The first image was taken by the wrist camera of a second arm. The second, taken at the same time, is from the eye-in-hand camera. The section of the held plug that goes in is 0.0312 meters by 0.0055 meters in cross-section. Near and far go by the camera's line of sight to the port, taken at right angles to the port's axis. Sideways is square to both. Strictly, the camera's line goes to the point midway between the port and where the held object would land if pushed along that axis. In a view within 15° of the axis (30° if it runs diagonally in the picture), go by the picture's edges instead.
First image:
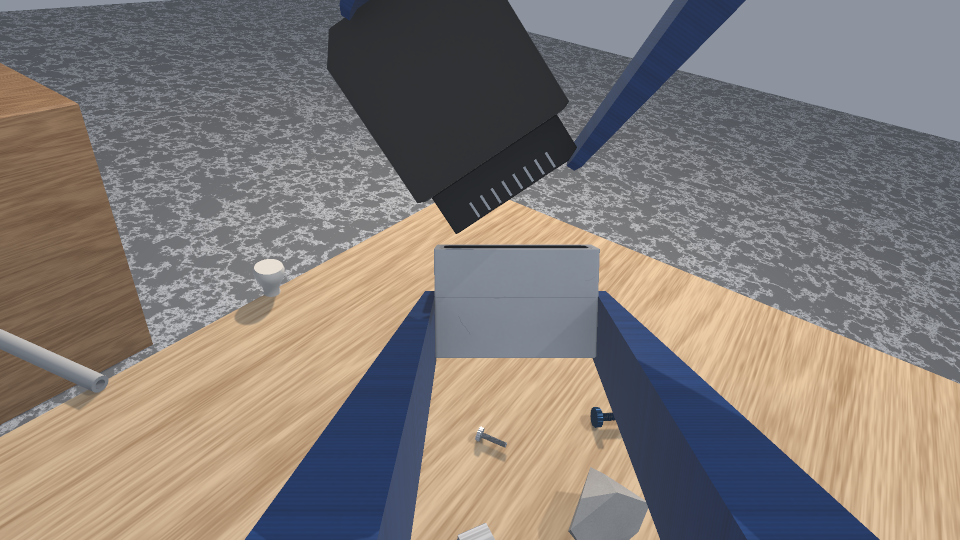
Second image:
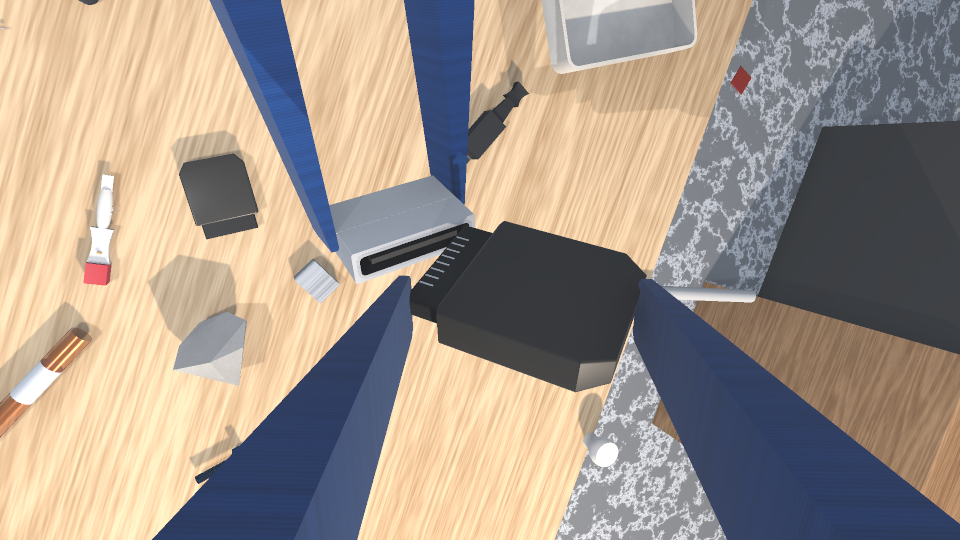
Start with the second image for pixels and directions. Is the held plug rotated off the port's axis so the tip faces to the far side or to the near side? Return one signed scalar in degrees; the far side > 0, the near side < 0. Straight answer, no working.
-17
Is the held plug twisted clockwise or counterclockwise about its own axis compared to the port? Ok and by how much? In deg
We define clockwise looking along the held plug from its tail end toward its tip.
1° counterclockwise
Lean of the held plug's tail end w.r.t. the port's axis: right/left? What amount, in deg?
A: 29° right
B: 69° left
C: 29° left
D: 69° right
A
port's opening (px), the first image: (515, 246)
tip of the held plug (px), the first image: (516, 193)
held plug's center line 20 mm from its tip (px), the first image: (465, 113)
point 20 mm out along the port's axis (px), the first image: (516, 154)
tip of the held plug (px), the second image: (437, 266)
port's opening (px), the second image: (417, 248)
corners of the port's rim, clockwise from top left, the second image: (359, 258), (469, 221), (469, 238), (362, 276)
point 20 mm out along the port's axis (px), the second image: (454, 292)
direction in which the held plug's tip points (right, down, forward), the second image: [-0.91, -0.28, 0.32]
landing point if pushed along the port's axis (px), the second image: (416, 241)
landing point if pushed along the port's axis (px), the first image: (516, 247)
